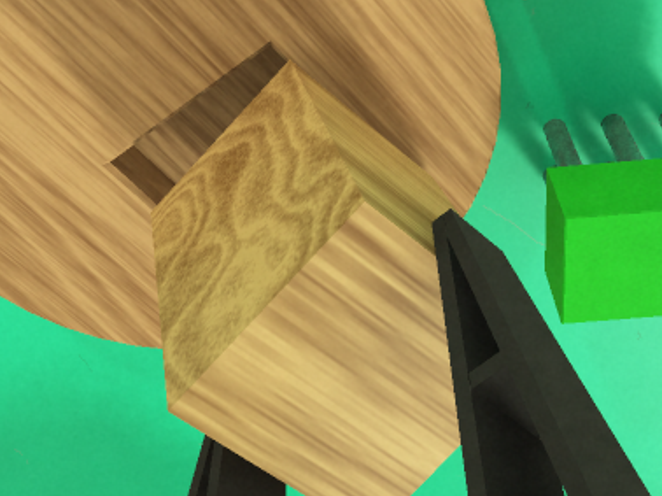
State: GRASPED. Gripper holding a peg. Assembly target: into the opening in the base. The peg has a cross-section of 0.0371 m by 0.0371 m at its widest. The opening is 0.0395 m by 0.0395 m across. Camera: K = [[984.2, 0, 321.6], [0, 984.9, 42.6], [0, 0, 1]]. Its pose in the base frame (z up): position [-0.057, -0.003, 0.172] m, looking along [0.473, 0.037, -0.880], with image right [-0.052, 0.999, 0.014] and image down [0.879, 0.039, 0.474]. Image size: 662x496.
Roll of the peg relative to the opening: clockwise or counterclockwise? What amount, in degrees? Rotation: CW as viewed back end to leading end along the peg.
Counterclockwise, 6.8°
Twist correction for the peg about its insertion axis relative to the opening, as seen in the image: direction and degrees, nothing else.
clockwise 6.8°
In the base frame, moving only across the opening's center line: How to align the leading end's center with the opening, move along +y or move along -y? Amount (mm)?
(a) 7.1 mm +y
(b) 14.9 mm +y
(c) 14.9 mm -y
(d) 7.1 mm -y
d
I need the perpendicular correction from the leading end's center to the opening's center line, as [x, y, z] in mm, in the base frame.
[1.3, -7.1, 0.0]
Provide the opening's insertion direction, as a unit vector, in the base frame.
[0.00, 0.00, -1.00]
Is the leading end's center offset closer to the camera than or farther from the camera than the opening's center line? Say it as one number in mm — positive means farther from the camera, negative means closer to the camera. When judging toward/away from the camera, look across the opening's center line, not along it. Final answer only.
-1.3
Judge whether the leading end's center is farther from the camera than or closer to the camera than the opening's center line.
Closer
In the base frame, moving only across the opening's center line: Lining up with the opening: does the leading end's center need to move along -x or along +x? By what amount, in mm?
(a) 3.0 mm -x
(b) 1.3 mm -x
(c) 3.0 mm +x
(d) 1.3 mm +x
d
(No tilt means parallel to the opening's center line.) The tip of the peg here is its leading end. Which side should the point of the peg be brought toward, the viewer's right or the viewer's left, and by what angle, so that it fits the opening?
The viewer's right, 10.3°
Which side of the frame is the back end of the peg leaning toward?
Right
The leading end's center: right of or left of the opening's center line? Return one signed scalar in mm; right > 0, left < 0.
7.1
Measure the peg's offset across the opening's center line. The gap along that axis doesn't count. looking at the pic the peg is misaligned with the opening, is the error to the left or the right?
to the right
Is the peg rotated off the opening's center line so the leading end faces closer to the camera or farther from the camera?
Farther
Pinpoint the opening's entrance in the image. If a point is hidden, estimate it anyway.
(257, 177)
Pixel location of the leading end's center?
(295, 194)
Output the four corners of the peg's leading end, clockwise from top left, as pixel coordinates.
(289, 59), (433, 177), (300, 317), (150, 212)
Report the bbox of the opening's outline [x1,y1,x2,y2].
[108, 47, 404, 289]
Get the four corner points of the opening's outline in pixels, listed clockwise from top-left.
(108, 165), (270, 47), (404, 188), (247, 289)
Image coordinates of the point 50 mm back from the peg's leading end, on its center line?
(360, 361)
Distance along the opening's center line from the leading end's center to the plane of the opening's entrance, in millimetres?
6.7 mm
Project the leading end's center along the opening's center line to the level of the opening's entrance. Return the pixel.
(295, 172)
